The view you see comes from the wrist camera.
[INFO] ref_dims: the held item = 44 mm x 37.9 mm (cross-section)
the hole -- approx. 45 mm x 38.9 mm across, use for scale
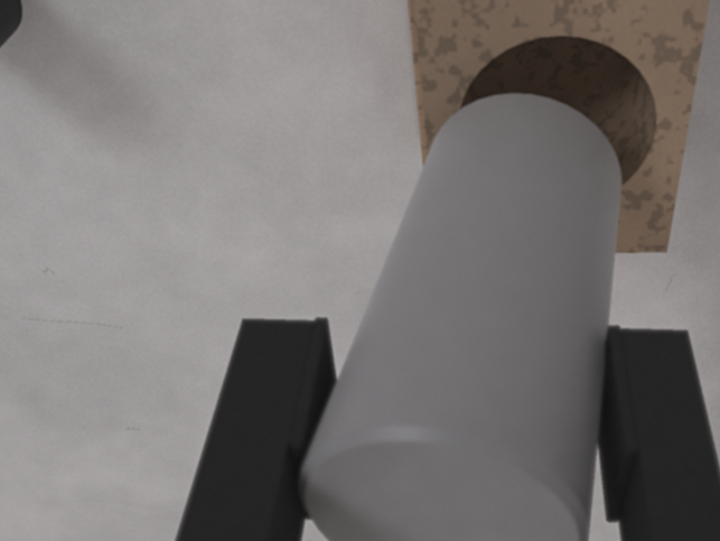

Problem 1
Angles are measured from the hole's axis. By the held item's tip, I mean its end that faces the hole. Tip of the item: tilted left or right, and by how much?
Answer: Right by 10°
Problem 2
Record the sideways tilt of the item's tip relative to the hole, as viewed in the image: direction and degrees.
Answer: Right, 10°
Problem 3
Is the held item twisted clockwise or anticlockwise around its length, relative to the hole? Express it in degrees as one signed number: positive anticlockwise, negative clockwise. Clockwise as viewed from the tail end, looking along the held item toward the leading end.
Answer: -3
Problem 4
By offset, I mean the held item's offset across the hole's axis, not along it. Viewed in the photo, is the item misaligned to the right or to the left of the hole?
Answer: Left
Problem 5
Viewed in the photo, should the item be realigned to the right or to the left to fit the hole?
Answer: Right
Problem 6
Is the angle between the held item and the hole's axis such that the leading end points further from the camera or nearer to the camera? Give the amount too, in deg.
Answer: 1° further
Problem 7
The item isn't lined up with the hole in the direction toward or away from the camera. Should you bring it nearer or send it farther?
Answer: Nearer
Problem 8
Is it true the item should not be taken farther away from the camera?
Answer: Yes
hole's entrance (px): (557, 129)
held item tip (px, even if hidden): (524, 177)
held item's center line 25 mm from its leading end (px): (504, 260)
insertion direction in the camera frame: [-0.03, -0.69, 0.72]
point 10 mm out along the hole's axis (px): (560, 158)
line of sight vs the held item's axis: 36°
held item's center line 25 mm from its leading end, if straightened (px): (528, 261)
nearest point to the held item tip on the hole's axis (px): (559, 147)
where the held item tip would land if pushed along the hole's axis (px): (524, 159)
